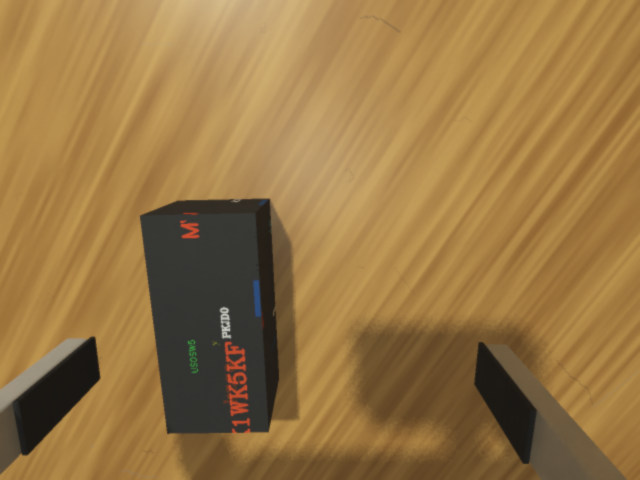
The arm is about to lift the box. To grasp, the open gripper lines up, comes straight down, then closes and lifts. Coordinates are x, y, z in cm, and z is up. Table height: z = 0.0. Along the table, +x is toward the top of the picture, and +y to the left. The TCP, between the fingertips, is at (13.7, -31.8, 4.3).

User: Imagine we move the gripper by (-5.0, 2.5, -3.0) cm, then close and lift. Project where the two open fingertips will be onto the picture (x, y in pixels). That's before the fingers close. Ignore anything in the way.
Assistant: (92, 438) and (369, 443)

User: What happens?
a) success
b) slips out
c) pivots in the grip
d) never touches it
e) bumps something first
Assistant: d
